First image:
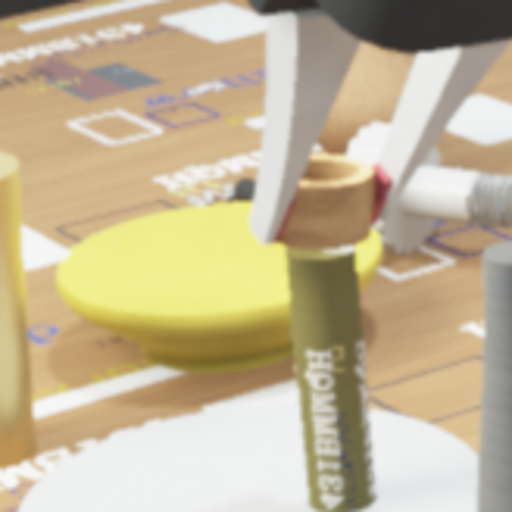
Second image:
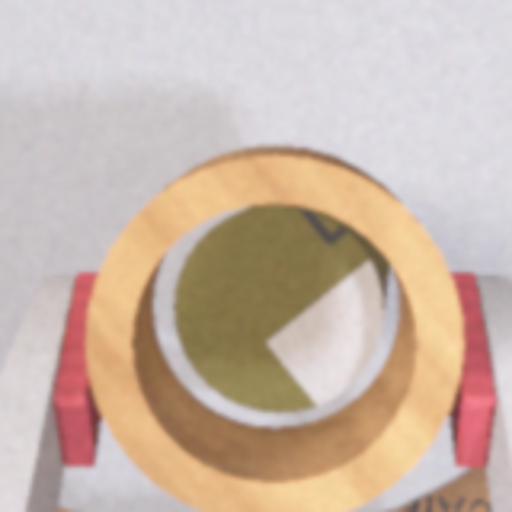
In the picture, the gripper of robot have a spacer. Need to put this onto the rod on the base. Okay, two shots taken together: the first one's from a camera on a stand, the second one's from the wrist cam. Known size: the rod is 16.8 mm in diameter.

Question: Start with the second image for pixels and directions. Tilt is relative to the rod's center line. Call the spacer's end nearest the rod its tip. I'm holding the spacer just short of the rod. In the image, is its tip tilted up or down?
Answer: Up
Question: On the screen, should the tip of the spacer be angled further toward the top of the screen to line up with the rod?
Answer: No
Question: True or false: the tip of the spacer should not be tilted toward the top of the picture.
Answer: True
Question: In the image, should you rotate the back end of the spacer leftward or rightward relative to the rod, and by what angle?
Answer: Leftward, 5°
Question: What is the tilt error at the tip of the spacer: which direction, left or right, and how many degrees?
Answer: Left, 5°
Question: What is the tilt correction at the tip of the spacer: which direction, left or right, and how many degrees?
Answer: Right, 5°
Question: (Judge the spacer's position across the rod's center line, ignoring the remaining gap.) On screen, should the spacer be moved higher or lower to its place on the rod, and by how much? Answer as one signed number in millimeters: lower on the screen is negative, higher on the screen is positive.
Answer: -1 mm
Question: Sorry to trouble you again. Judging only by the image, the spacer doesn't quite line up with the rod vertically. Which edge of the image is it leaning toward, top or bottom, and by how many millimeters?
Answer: Top, 1 mm
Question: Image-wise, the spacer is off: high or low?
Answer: High
